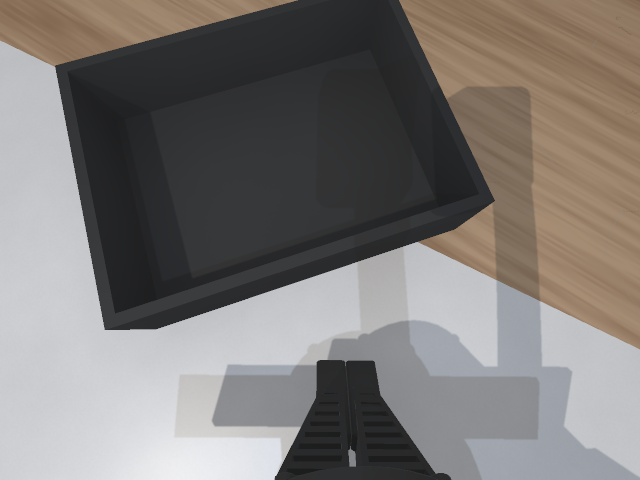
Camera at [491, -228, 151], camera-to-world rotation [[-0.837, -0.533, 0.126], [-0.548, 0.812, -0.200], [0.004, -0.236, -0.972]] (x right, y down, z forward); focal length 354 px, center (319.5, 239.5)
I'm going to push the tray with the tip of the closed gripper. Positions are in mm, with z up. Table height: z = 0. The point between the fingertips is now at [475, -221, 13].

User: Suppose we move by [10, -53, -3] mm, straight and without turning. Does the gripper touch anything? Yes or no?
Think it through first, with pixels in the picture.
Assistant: Path of the gripper's tip: [345, 367] to [393, 239]
Height above the table: 13 mm to 10 mm
After 43 mm, a finger hits the tray at [361, 254].
Answer: Yes

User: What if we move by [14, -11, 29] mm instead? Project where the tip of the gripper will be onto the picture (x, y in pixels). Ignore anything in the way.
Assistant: [332, 319]
